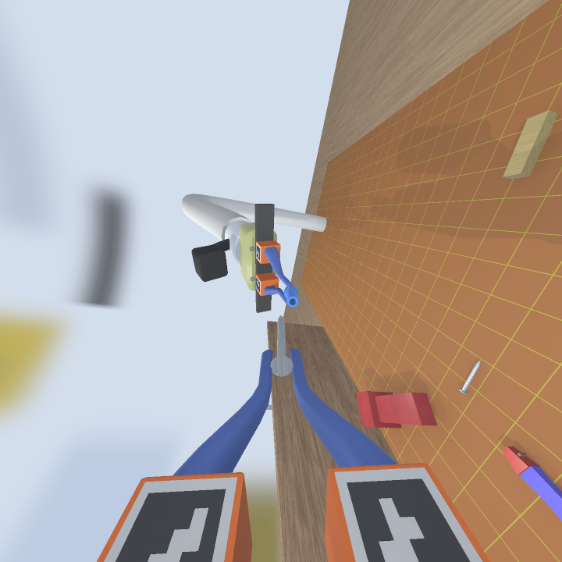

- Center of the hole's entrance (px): (293, 301)
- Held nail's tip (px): (281, 315)
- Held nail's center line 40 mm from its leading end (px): (281, 362)
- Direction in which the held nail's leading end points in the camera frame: [-0.01, -0.26, 0.97]
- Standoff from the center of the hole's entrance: 25.8 mm
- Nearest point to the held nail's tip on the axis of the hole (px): (296, 318)
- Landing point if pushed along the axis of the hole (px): (280, 299)

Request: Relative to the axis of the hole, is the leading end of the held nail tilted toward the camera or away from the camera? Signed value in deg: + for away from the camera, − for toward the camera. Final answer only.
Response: 0

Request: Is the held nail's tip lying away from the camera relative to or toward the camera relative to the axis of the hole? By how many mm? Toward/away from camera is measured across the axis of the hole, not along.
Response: Toward, 3.1 mm

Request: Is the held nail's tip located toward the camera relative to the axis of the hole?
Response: Yes

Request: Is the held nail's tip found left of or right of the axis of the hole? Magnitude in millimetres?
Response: Left, 8.6 mm

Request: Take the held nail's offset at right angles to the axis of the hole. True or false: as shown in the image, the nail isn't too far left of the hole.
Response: False

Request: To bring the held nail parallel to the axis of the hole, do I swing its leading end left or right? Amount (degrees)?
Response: Left, 1 deg

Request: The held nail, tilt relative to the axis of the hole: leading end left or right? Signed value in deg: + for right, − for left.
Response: 1
